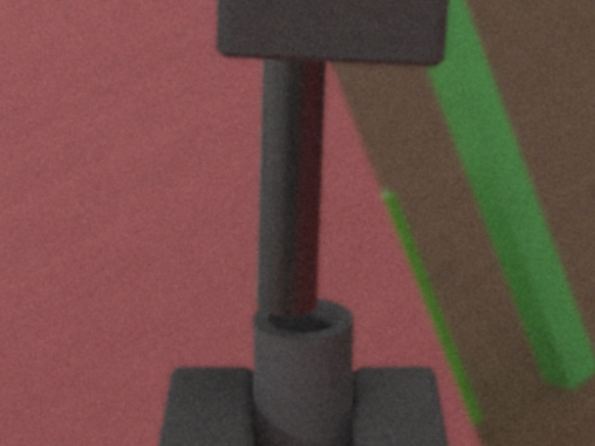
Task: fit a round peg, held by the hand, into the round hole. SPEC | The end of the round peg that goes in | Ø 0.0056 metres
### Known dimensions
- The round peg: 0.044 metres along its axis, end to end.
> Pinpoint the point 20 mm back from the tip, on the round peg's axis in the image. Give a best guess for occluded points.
(293, 89)
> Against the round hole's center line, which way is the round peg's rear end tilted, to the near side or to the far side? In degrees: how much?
Far side, 1°
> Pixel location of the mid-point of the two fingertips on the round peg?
(318, 34)
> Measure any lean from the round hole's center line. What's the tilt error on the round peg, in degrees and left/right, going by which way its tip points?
2° left
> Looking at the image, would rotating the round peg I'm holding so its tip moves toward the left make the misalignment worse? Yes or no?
Yes
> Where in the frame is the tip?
(286, 304)
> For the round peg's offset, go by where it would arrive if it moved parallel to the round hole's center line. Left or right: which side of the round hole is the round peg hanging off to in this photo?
left
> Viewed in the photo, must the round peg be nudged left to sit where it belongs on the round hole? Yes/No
No
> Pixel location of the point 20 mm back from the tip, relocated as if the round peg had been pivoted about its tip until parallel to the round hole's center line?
(286, 90)
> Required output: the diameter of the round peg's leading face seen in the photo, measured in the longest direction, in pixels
61 px
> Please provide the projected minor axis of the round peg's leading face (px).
24 px
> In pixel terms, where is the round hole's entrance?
(303, 317)
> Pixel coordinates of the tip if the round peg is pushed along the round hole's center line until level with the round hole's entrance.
(286, 330)
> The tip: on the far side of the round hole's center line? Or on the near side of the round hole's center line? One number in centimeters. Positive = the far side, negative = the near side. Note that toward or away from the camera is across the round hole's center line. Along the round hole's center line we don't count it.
-0.28
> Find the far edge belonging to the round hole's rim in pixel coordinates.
(303, 303)
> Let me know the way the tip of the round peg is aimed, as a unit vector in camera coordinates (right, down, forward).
[-0.03, 0.98, 0.21]
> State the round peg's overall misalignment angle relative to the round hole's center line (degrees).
2°
